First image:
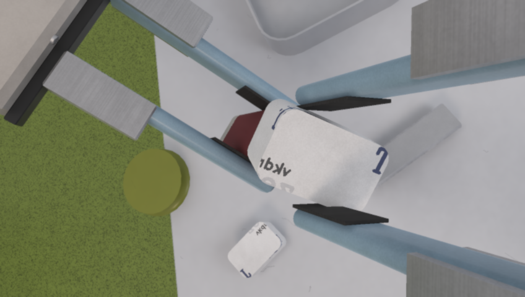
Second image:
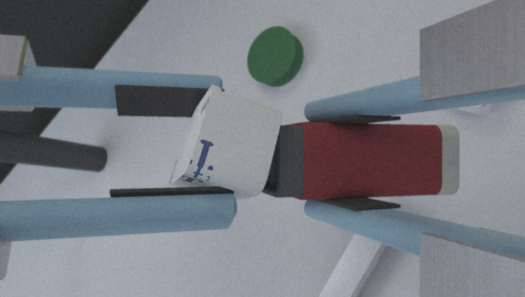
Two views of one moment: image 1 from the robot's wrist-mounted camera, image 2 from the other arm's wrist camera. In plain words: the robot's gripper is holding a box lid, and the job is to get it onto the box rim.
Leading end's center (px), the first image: (306, 147)
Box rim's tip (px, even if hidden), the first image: (310, 153)
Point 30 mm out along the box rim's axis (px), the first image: (342, 155)
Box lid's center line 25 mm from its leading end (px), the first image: (323, 163)
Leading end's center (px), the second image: (251, 160)
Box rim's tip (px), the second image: (262, 160)
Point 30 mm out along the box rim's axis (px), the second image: (193, 160)
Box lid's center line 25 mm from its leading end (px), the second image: (194, 141)
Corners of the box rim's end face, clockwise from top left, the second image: (248, 130), (280, 124), (280, 199), (248, 187)
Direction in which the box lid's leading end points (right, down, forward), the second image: [0.91, 0.31, 0.27]
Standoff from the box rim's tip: 7 mm
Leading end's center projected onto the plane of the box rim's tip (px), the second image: (266, 160)
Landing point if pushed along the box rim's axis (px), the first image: (300, 147)
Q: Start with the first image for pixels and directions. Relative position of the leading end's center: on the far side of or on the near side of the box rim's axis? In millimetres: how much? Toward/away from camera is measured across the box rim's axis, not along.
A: Near side, 6 mm
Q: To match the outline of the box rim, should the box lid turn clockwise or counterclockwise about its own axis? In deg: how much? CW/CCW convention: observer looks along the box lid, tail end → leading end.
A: Clockwise, 10.9°
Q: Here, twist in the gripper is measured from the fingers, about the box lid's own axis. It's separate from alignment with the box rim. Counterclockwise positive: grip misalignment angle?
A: -20.8°
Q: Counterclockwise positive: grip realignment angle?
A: +20.8°
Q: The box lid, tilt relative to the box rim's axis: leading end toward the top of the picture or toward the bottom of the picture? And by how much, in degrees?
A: Up, 15.7°
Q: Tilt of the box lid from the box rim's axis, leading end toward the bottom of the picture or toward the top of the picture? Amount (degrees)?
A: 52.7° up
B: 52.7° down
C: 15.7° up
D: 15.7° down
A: C
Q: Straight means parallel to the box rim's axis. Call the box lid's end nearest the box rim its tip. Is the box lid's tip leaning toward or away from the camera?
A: It's leaning away from the camera.
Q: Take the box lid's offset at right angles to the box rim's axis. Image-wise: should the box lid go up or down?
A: Down
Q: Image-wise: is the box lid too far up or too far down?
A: Too far up
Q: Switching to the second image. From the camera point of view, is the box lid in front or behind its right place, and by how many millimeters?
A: In front, 6 mm
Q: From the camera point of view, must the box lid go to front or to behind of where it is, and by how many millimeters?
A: To behind, 6 mm
